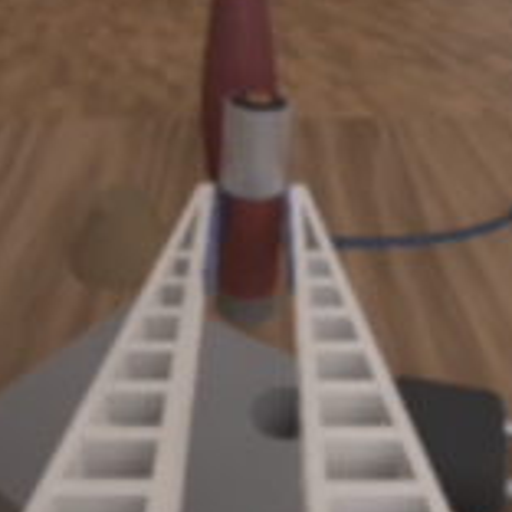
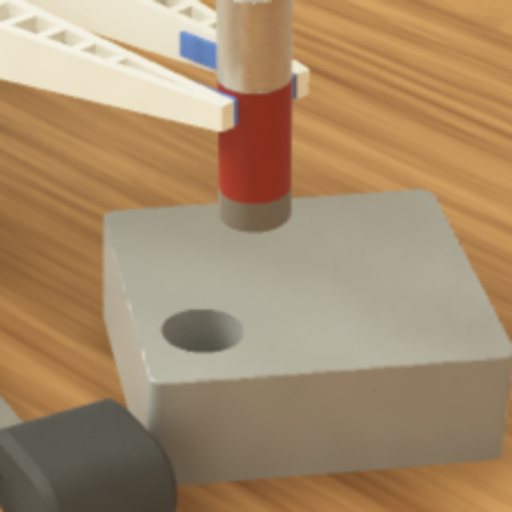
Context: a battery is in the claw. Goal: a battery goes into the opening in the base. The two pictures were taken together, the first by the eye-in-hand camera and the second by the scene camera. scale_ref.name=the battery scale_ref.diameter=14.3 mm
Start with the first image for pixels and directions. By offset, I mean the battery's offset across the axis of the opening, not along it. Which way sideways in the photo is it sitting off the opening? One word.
left

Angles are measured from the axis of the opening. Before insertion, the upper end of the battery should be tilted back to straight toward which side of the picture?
Left

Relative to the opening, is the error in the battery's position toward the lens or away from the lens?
Away from the lens

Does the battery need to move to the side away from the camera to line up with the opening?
No

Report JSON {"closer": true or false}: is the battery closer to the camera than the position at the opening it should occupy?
{"closer": false}
